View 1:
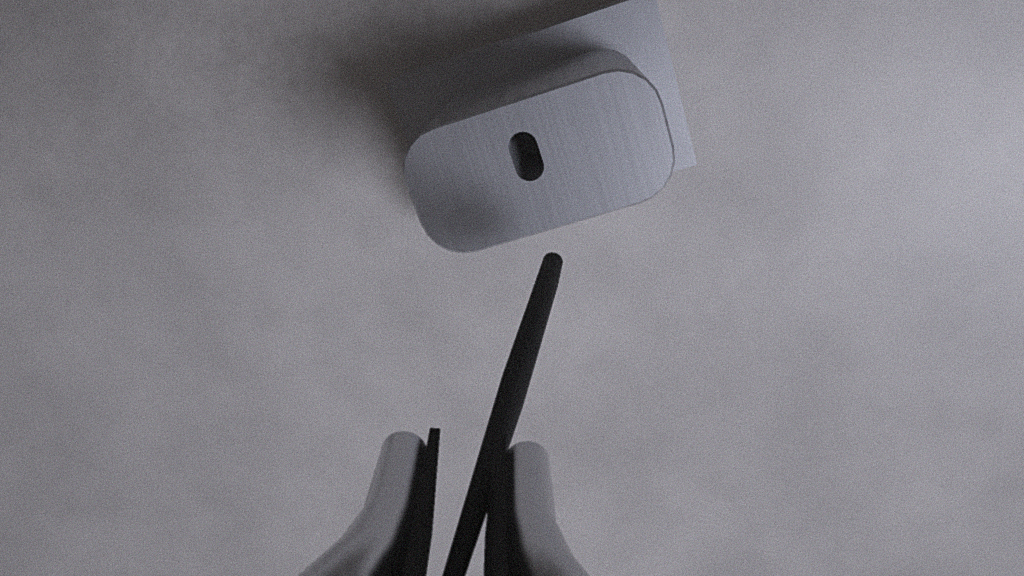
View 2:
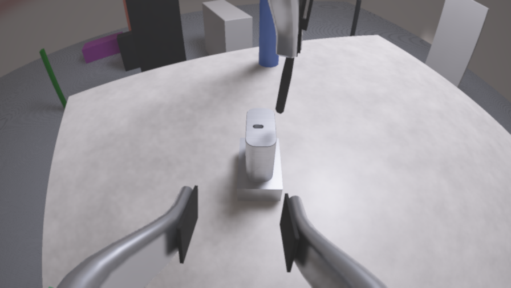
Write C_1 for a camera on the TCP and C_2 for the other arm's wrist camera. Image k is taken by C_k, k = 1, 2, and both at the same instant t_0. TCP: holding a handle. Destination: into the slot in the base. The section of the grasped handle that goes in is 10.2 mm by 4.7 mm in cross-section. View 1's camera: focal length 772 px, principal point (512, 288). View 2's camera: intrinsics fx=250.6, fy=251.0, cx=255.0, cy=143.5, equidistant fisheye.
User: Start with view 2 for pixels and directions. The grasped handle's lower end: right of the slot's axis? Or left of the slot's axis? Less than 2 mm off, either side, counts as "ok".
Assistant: right
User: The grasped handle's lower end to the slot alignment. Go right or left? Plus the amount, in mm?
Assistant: left, 22.5 mm
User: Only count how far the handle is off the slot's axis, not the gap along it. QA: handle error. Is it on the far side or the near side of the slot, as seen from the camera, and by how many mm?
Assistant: Far side, 2.0 mm
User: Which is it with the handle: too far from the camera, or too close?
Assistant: Too far from the camera, 2.0 mm.
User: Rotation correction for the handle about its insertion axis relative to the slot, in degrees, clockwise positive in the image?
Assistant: -27.6
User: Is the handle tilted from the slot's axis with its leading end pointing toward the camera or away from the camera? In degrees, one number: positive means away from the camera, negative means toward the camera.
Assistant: 8.4
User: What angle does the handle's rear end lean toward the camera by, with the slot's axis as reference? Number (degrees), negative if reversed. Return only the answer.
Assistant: 8.4
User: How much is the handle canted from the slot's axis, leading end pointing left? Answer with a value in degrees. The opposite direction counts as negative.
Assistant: 4.0
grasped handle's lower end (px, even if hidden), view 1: (553, 264)
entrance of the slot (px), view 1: (526, 156)
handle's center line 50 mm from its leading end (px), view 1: (515, 382)
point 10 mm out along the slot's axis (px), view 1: (524, 165)
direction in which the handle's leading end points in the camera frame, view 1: [0.18, -0.45, 0.87]
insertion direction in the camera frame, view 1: [0.06, -0.36, 0.93]
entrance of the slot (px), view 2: (258, 126)
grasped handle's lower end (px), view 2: (279, 112)
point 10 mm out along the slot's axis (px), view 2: (258, 119)
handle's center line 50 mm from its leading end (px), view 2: (286, 77)
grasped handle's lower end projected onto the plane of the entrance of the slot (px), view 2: (277, 126)
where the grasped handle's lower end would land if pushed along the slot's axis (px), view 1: (553, 237)
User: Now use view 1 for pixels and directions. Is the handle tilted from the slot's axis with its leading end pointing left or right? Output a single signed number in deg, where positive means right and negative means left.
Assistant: 7.2
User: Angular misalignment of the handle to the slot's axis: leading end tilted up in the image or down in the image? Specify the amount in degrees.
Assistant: up, 6.0°
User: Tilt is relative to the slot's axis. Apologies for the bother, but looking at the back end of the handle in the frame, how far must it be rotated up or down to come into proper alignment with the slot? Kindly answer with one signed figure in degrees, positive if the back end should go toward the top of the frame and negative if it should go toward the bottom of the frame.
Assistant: +6.0°
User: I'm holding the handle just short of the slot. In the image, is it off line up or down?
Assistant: down
